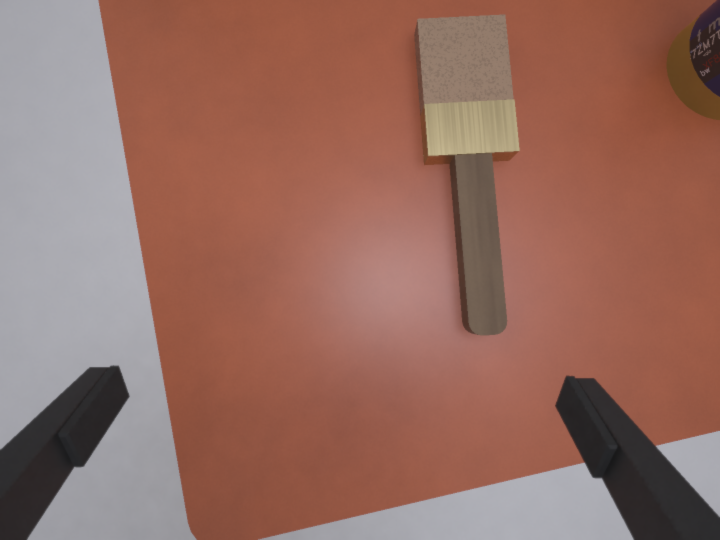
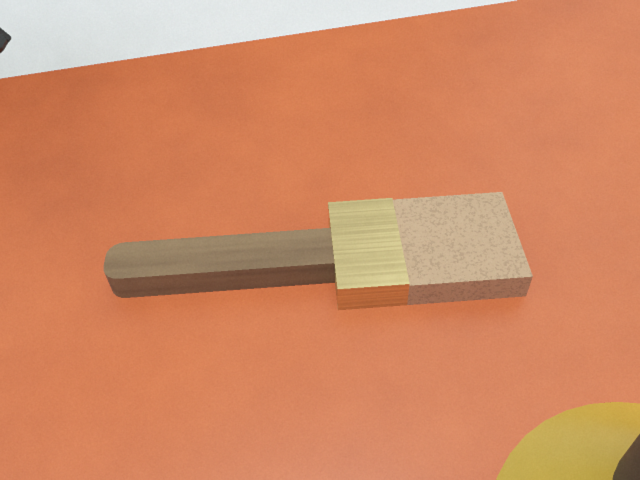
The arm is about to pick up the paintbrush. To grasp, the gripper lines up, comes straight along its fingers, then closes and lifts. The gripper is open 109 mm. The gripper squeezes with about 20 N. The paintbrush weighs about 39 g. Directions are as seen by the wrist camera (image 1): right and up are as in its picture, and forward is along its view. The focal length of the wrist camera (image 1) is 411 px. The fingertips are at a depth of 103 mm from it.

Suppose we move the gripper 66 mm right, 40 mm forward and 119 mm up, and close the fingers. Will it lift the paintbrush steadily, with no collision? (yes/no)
no

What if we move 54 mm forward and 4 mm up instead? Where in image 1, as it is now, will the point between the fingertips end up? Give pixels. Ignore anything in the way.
[347, 334]

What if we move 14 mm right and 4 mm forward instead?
[398, 380]

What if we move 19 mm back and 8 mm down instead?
[339, 452]

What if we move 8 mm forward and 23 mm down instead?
[344, 461]

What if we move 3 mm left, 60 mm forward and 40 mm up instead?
[342, 242]

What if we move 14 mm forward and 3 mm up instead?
[345, 359]

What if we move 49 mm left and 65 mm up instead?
[148, 127]

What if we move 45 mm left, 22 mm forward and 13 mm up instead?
[197, 322]
